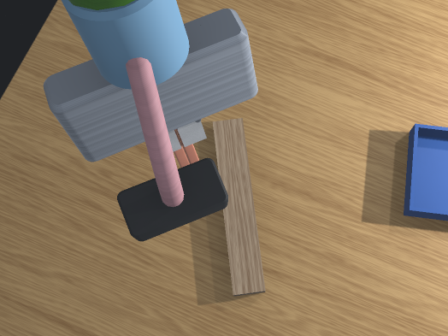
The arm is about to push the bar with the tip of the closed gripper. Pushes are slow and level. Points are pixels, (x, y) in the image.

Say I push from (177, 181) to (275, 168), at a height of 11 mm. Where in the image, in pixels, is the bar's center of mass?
(238, 204)

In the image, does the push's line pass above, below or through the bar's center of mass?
Above it

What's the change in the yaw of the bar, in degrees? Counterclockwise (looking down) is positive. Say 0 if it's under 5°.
-37
